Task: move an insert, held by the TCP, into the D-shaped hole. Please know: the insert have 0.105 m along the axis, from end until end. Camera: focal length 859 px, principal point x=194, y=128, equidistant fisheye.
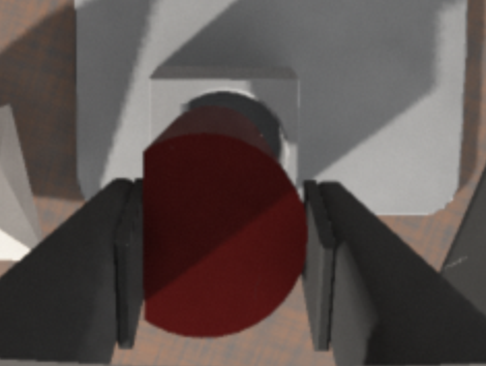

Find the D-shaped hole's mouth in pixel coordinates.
x=223, y=153
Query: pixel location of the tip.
x=211, y=162
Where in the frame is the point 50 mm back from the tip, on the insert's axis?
x=208, y=187
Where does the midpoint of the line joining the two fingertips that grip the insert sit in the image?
x=225, y=225
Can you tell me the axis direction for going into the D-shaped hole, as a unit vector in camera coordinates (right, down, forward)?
[0.04, -0.17, 0.98]
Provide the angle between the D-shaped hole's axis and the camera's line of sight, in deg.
12°
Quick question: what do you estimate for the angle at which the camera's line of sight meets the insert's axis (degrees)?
6°
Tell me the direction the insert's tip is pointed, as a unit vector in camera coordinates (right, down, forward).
[0.03, -0.06, 1.00]
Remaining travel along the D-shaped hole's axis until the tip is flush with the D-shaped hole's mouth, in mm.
Hard to tell from nearly end-on: probably 3 to 29 mm. A side view would settle it.
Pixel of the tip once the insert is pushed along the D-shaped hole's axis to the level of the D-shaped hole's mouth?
x=212, y=152
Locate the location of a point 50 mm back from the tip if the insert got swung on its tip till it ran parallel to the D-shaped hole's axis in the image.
x=207, y=213
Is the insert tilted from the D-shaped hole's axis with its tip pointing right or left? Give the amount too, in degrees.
0°
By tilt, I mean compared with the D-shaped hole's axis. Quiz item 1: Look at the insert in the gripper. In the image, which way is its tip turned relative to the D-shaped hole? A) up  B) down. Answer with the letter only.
B
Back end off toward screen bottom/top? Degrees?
Toward screen top, 6°
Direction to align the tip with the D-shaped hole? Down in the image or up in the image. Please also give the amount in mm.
0 mm
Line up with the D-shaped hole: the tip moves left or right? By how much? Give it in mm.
right, 3 mm
